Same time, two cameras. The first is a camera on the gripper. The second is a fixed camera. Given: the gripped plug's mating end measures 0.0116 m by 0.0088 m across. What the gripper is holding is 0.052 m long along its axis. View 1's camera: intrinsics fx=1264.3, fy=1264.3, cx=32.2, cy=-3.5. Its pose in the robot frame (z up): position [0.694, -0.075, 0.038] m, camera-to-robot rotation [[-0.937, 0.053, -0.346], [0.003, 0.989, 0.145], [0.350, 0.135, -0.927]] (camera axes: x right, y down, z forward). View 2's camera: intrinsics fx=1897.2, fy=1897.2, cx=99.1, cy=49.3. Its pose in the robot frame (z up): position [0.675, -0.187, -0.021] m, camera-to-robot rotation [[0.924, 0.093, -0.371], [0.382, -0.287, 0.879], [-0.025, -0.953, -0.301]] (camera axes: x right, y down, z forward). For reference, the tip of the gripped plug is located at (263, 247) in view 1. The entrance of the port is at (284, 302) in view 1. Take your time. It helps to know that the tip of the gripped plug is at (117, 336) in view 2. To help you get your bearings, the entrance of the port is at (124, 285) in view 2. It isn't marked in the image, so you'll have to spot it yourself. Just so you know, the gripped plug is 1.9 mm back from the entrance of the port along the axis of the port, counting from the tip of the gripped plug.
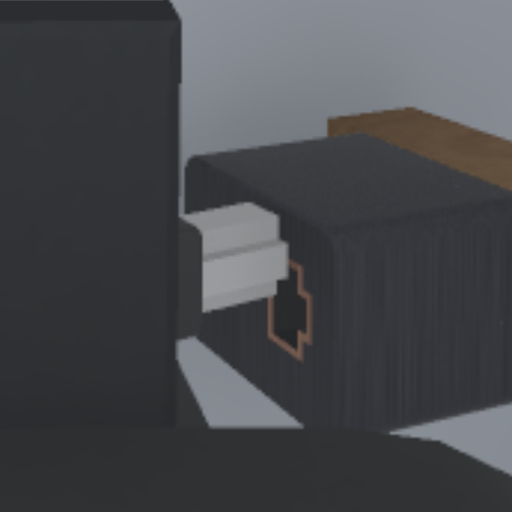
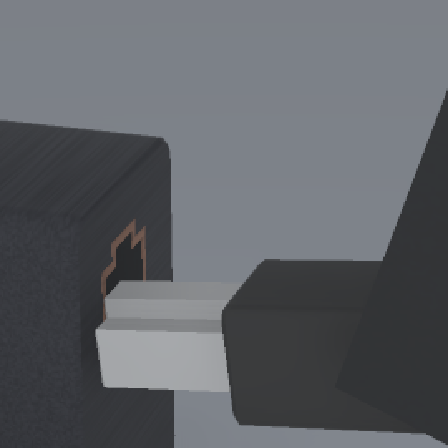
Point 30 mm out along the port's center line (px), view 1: (90, 339)
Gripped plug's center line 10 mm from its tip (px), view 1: (206, 260)
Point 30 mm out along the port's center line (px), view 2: (387, 320)
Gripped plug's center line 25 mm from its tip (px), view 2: (339, 342)
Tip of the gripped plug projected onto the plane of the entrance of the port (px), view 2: (101, 334)
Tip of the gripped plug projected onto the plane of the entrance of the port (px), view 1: (275, 245)
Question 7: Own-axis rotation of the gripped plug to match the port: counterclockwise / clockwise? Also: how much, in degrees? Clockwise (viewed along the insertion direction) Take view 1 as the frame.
Counterclockwise, 1 deg
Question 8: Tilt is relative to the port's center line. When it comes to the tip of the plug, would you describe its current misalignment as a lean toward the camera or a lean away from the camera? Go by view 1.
Away
